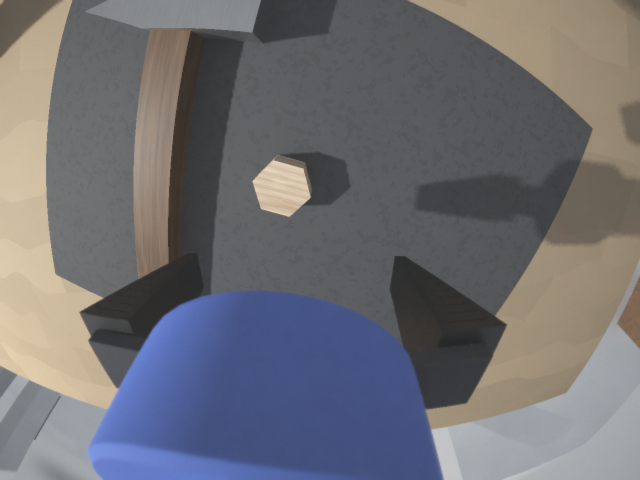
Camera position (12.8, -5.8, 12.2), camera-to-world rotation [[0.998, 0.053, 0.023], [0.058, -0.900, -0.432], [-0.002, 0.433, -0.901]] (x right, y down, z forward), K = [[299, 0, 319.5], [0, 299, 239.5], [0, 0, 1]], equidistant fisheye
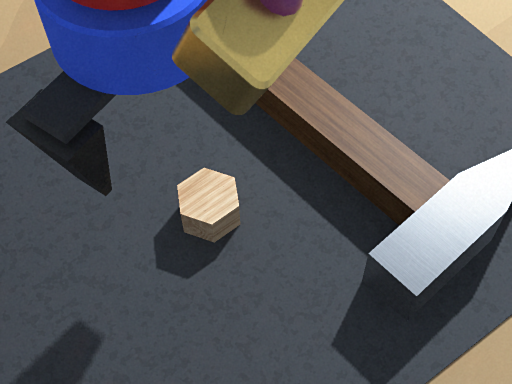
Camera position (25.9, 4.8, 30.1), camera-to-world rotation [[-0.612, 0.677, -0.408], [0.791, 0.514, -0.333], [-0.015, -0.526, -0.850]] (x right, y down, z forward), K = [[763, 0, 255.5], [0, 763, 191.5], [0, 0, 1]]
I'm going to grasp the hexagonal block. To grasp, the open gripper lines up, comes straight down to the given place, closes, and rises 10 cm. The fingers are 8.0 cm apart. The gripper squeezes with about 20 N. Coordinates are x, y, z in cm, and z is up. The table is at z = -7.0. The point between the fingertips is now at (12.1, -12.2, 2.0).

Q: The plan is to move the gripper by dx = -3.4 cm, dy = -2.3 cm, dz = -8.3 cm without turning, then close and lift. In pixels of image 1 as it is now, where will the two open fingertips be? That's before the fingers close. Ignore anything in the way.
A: (200, 233) and (311, 234)

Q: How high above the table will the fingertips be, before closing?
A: 0.7 cm

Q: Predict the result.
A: The fingers miss it, and close on air.

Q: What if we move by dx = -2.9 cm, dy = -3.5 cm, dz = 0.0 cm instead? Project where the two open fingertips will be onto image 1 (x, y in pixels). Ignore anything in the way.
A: (160, 323) and (317, 333)

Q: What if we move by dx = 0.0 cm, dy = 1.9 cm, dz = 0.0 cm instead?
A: (194, 228) and (400, 229)
